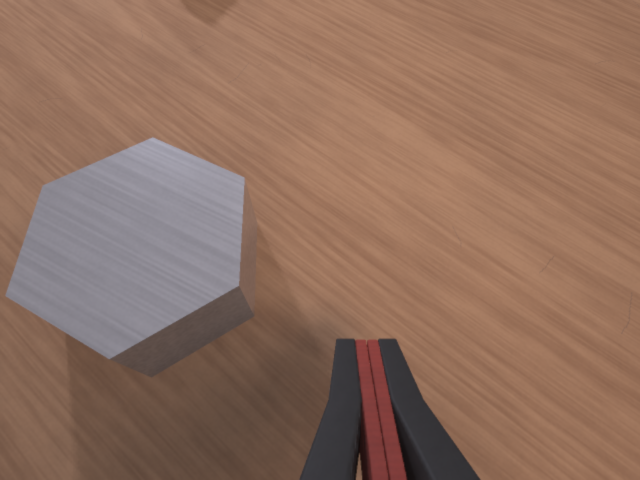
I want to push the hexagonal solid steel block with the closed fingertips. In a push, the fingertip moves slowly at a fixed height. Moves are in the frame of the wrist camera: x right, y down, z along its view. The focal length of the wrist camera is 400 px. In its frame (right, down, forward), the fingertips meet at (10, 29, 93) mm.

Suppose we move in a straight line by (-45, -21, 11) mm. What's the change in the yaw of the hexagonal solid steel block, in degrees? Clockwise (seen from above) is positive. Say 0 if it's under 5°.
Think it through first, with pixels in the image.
The push goes from (365, 364) to (189, 269).
In the image, it goes mostly left.
The center of mass is at (152, 253).
The push's line passes through the center of mass.
Pushing left, through the center of mass, slides it with almost no turn.
Answer: 0

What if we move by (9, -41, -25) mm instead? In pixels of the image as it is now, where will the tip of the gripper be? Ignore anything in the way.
(436, 169)
